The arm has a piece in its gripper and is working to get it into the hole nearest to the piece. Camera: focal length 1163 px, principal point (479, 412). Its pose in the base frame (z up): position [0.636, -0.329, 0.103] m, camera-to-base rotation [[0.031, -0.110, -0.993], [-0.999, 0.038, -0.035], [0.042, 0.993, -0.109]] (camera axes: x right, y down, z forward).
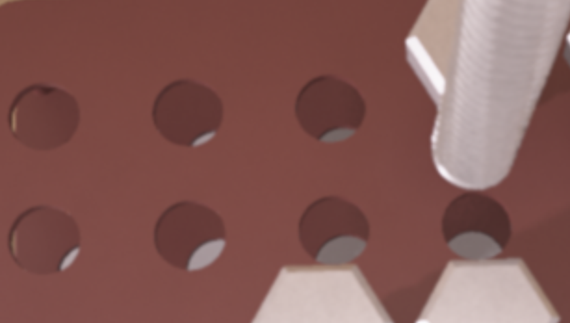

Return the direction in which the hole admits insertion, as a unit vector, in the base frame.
[-1.00, 0.00, 0.00]
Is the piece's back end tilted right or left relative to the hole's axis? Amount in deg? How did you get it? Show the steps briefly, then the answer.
Leading end at (473, 150)
30 mm back along its center line: (499, 58)
If it were straight, that would be at (479, 64)
The difference has a component of 19.4 px right
At about 8.57 px/mm, that's 19.4 / 8.57 = 2.3 mm
Its back end leans asin(2.3 / 30) = 4° that way, so its leading end points left
So: 4 degrees right
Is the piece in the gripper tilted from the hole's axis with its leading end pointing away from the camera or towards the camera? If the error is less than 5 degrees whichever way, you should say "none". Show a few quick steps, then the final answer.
If it were straight, the piece would be seen about 19° from end-on
It's seen about 21° from end-on
Its back end leans 21 - 19 = 2° away from the camera, so its leading end points towards the camera
So: none
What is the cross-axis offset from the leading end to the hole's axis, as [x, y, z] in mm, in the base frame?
[0.0, -1.7, 0.1]
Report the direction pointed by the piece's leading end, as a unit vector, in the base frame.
[-1.00, 0.08, 0.03]
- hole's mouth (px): (477, 225)
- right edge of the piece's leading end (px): (512, 155)
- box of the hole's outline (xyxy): [441, 191, 512, 259]
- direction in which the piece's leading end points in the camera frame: [-0.11, 0.14, 0.98]
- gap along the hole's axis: 39.5 mm
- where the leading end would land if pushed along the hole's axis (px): (467, 225)
